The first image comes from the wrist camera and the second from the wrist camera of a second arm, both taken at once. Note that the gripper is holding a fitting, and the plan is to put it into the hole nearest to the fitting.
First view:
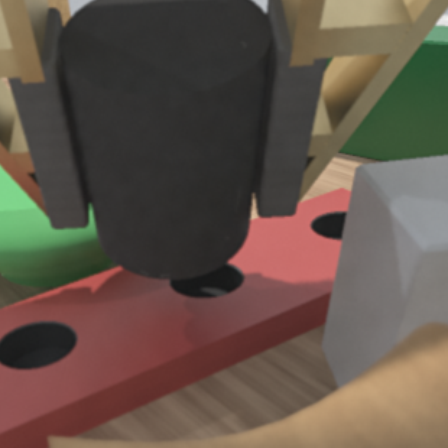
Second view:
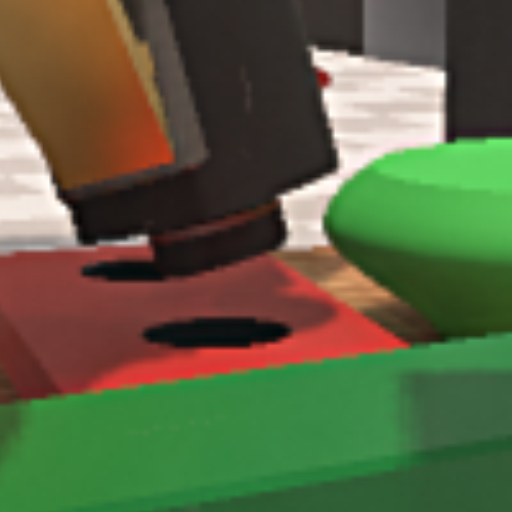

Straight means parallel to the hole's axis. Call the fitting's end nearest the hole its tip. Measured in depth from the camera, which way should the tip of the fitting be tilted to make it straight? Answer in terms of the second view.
Away from the camera
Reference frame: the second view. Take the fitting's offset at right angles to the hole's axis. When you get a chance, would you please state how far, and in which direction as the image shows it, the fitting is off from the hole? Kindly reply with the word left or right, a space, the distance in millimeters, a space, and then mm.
right 1.1 mm
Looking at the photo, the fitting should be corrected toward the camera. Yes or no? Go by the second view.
Yes
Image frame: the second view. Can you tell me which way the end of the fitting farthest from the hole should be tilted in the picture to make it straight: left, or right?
Right
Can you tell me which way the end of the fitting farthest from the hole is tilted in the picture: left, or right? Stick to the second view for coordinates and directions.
Left
